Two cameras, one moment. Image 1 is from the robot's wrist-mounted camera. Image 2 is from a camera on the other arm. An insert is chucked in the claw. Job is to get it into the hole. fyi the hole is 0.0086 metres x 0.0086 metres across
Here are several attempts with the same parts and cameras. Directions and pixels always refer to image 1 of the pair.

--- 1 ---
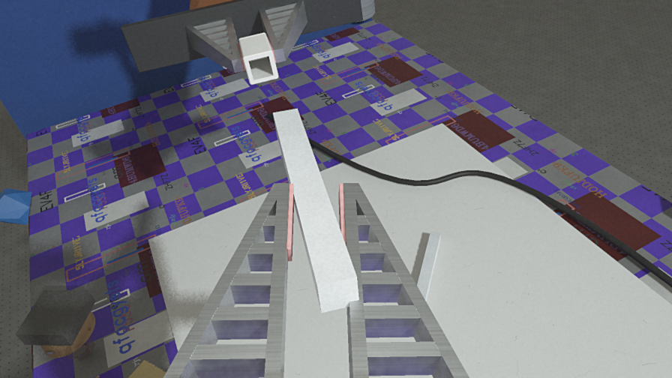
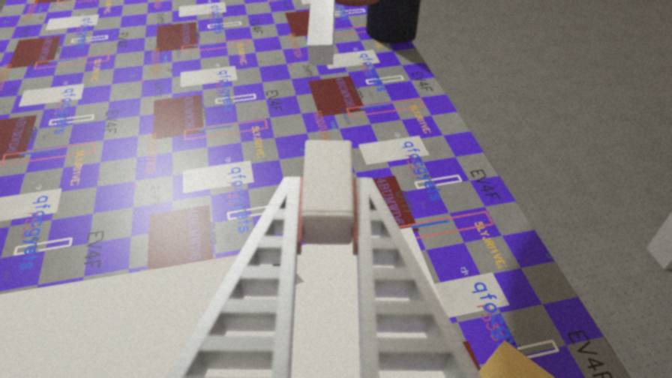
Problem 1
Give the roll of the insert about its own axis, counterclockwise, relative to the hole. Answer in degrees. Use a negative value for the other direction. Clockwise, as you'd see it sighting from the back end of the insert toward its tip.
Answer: -4
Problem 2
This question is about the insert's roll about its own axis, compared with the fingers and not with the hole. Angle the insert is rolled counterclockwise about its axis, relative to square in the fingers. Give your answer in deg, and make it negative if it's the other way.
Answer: +6
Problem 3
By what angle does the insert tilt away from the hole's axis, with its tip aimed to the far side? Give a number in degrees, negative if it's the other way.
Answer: 0
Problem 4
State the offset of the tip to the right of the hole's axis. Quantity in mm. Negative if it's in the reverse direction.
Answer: +3
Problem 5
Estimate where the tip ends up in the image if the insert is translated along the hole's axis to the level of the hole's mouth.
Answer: (269, 70)

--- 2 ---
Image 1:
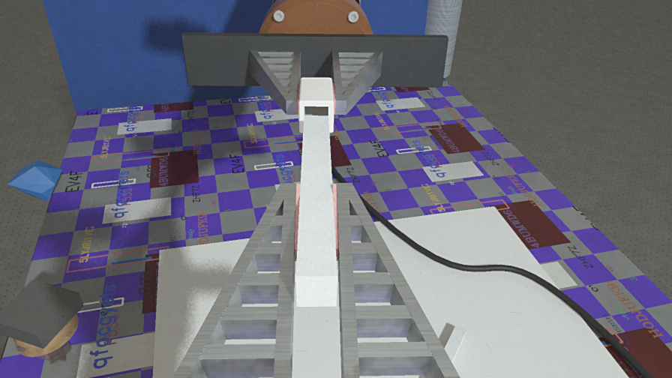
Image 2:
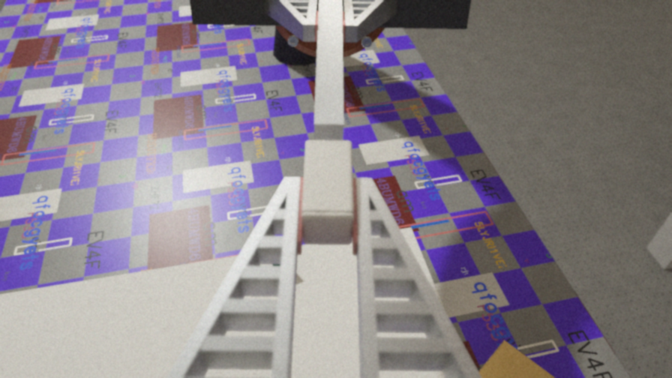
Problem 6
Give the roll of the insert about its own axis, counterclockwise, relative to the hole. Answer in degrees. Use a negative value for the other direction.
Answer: 0
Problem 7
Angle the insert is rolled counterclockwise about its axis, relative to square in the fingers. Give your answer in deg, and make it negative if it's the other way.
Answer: 0
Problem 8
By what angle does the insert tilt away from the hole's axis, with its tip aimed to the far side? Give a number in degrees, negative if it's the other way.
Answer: 0
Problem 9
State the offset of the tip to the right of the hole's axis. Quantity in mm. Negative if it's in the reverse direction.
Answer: 0
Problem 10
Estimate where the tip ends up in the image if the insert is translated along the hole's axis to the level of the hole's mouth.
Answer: (316, 117)
